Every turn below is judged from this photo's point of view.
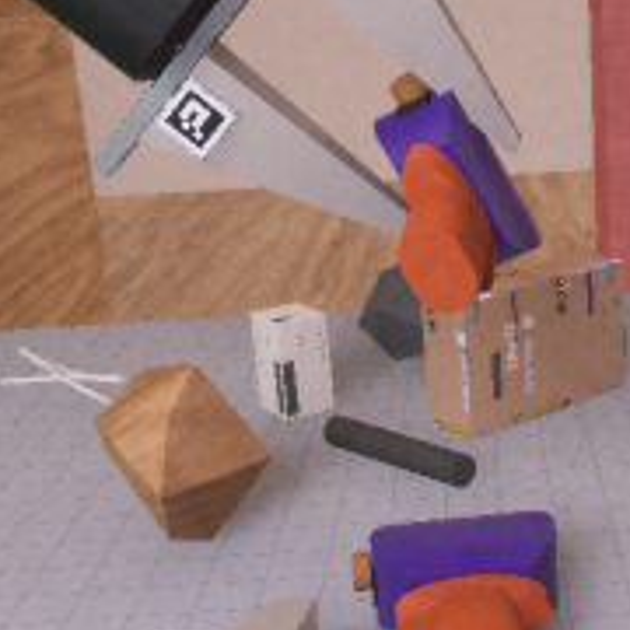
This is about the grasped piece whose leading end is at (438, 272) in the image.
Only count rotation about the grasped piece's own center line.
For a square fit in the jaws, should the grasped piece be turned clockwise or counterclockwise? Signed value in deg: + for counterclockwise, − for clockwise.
21.1
